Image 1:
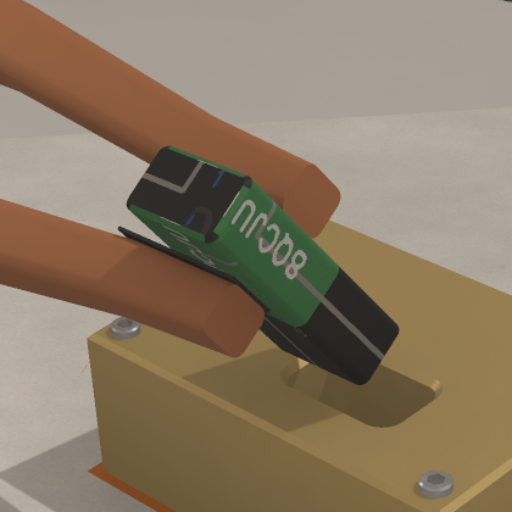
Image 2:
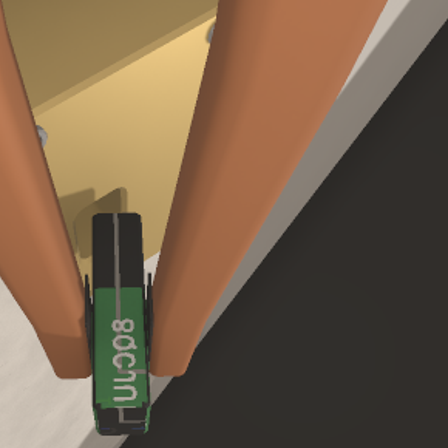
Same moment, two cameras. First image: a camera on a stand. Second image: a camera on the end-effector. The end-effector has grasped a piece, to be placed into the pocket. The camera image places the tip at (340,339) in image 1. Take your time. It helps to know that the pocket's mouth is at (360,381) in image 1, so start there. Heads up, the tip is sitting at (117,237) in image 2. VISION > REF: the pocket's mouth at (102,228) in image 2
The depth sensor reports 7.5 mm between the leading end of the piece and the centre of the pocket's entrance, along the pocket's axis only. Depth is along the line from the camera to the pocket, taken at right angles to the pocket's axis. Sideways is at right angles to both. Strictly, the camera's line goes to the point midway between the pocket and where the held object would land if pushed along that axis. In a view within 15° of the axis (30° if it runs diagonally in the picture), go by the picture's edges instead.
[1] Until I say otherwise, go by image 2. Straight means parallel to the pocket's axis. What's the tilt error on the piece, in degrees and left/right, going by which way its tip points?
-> 31° right
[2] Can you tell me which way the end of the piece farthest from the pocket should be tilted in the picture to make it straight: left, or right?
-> Right
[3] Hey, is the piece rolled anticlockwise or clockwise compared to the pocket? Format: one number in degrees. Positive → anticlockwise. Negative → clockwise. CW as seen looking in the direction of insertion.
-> -1
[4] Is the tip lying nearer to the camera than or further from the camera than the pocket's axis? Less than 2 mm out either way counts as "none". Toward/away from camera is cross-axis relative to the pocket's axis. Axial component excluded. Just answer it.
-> nearer
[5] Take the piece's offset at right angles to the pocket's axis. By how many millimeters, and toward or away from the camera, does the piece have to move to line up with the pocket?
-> 4.2 mm away from the camera.
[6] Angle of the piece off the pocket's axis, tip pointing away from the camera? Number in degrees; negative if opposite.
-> 18
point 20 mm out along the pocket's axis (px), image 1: (355,289)
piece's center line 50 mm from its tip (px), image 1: (199,204)
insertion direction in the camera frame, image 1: [0.13, 0.85, 0.51]
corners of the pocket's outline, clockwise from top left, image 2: (75,216), (123,187), (124,239), (83,265)
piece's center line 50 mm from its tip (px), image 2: (121,404)
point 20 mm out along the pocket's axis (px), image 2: (143,276)
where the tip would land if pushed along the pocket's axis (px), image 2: (101,219)
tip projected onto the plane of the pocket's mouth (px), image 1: (342,372)
